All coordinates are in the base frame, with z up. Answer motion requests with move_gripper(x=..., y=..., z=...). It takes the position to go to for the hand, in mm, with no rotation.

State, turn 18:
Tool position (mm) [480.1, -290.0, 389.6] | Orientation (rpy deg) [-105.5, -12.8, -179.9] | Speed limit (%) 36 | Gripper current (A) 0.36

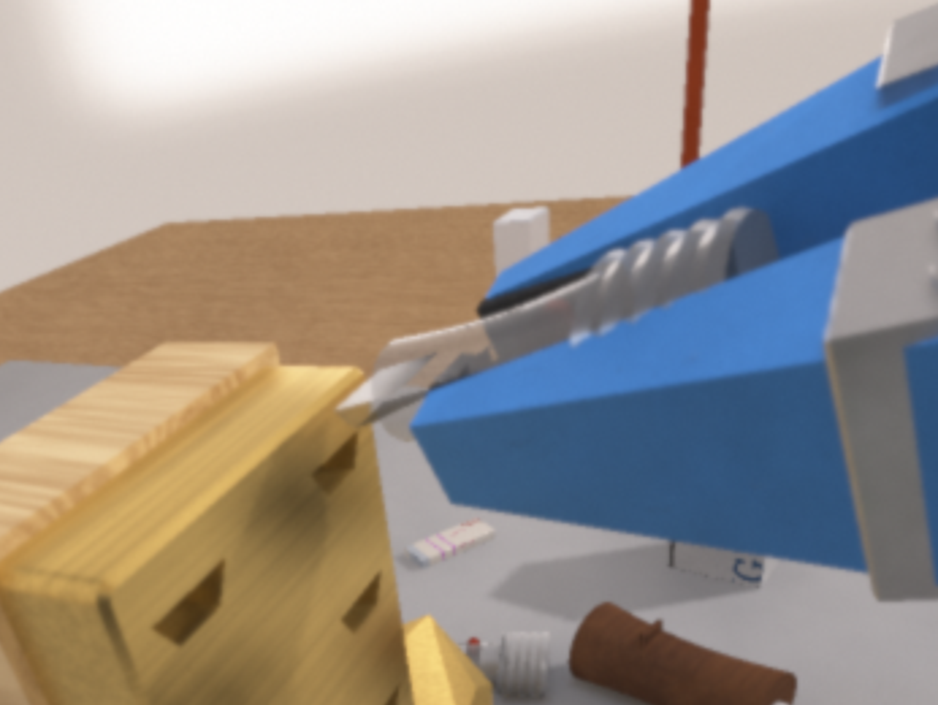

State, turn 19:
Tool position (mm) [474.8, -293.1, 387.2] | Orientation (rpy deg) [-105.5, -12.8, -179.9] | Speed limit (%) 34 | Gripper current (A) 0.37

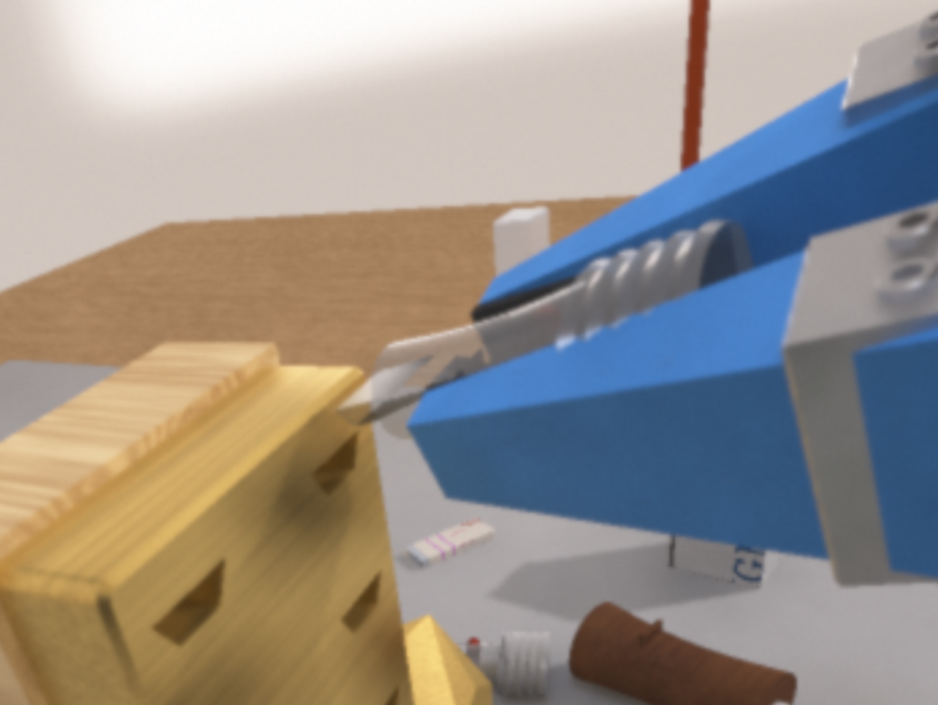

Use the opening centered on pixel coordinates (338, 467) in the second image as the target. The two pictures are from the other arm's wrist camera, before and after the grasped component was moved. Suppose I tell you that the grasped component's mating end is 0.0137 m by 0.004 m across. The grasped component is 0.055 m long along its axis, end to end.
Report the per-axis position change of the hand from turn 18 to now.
[-5.3, -3.1, -2.4]

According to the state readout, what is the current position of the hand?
[474.8, -293.1, 387.2]
